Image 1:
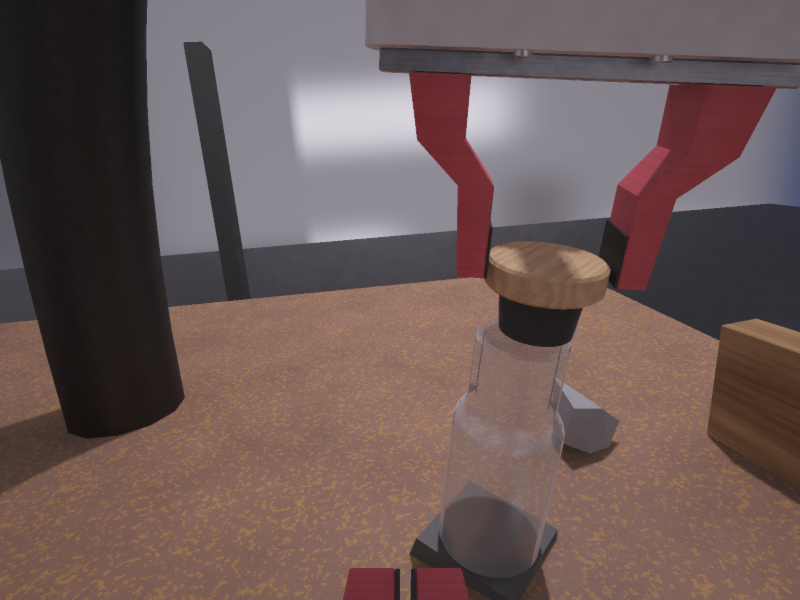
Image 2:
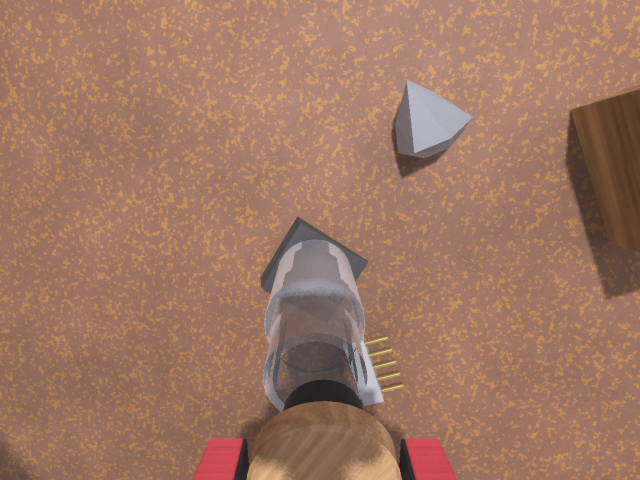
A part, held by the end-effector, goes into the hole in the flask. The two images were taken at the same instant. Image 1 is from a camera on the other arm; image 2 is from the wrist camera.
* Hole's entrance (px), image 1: (522, 338)
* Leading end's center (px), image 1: (535, 329)
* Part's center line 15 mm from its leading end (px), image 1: (542, 288)
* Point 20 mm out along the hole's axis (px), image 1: (531, 286)
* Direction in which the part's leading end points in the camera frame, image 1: [-0.04, 0.91, 0.40]
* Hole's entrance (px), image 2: (315, 379)
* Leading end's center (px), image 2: (323, 413)
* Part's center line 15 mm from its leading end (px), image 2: (323, 454)
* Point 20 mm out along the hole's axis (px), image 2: (315, 426)
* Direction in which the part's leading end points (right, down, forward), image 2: [0.00, -0.29, 0.96]
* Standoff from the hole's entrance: 7 mm
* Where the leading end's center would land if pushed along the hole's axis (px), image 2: (322, 397)
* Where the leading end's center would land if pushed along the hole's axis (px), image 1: (531, 347)
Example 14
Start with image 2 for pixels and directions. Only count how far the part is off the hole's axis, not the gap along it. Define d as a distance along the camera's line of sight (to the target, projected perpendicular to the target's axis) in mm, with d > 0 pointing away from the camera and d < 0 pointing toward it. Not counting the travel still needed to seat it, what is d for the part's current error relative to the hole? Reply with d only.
7
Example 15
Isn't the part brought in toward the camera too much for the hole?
No
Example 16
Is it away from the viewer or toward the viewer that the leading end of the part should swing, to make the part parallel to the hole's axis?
Away
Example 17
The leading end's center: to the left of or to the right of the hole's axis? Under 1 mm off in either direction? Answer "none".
Right
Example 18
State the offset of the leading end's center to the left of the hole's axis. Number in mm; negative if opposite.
-2
